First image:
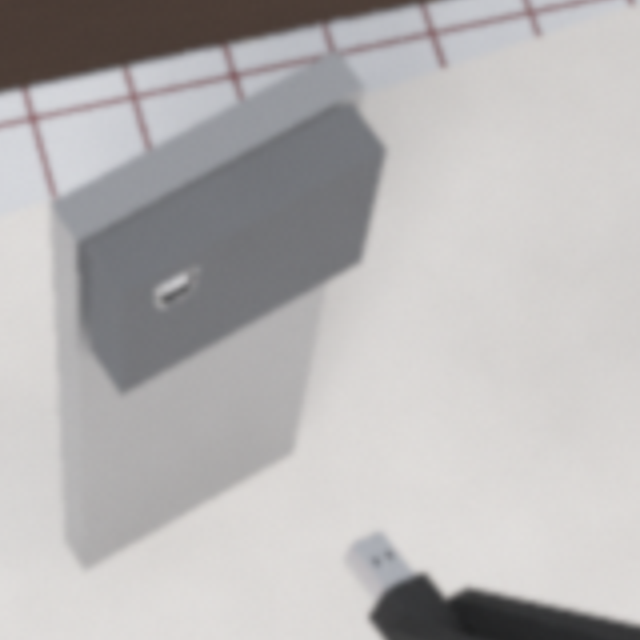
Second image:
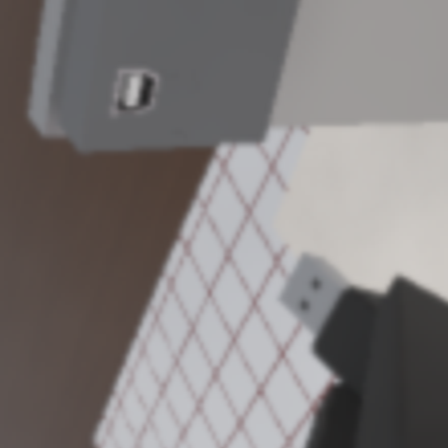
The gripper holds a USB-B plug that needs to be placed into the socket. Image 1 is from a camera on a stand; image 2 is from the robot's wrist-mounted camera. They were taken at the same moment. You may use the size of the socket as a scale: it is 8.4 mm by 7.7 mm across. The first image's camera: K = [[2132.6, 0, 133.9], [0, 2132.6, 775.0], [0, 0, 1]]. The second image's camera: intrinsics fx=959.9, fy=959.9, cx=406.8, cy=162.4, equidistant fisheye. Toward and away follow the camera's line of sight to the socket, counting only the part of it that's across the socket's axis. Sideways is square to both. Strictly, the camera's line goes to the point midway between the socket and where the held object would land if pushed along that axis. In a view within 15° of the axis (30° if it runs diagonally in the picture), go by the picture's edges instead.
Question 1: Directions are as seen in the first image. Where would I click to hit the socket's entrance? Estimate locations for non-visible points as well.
(176, 289)
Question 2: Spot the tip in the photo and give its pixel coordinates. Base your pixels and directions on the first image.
(359, 546)
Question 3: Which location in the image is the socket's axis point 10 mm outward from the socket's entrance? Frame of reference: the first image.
(202, 326)
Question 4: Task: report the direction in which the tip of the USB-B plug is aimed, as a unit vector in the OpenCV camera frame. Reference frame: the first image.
[-0.56, -0.79, 0.26]
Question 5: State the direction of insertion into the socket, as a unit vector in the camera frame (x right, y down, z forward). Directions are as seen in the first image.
[-0.53, -0.82, 0.24]
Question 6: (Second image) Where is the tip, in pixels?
(307, 279)
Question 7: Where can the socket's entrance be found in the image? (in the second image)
(135, 92)
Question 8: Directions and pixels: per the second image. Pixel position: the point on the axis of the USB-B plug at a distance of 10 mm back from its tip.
(345, 315)
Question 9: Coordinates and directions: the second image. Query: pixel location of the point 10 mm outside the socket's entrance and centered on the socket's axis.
(156, 113)
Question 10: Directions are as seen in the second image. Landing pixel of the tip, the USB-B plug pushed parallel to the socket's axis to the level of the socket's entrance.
(124, 92)
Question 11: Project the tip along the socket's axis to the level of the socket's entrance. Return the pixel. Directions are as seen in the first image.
(176, 283)
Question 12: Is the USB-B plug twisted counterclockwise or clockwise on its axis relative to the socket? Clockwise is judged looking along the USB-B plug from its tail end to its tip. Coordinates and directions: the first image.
clockwise
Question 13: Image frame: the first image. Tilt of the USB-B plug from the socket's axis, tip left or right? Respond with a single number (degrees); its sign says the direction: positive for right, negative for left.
-2
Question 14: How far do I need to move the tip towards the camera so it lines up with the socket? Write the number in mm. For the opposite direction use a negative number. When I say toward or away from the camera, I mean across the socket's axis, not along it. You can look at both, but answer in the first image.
-2.3
